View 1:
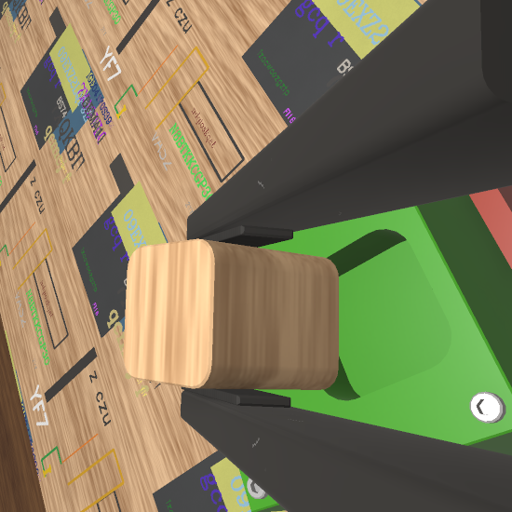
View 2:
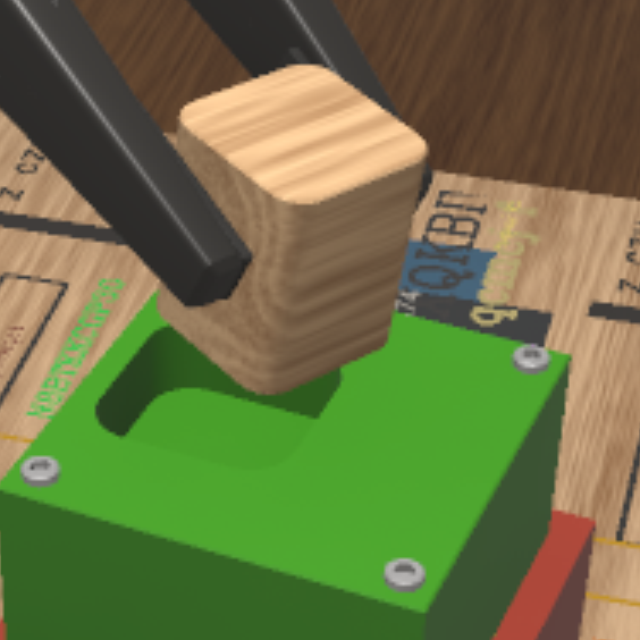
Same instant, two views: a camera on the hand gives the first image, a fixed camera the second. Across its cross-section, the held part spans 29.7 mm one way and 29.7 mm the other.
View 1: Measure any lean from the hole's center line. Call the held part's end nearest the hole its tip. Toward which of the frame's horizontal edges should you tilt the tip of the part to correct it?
Toward the bottom edge

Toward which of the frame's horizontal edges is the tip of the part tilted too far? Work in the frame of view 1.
Toward the top edge

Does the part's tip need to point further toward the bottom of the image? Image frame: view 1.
Yes

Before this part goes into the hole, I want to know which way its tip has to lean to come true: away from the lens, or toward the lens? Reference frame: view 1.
Away from the lens

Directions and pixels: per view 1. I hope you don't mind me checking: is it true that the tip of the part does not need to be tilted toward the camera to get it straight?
Yes

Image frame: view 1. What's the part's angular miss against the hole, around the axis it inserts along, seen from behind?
26 degrees clockwise

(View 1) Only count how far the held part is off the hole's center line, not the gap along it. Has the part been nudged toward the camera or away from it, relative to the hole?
Away from it

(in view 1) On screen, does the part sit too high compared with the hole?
No

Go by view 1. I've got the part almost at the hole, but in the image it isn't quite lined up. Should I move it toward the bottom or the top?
top

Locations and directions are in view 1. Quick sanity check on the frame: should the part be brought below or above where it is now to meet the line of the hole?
Above
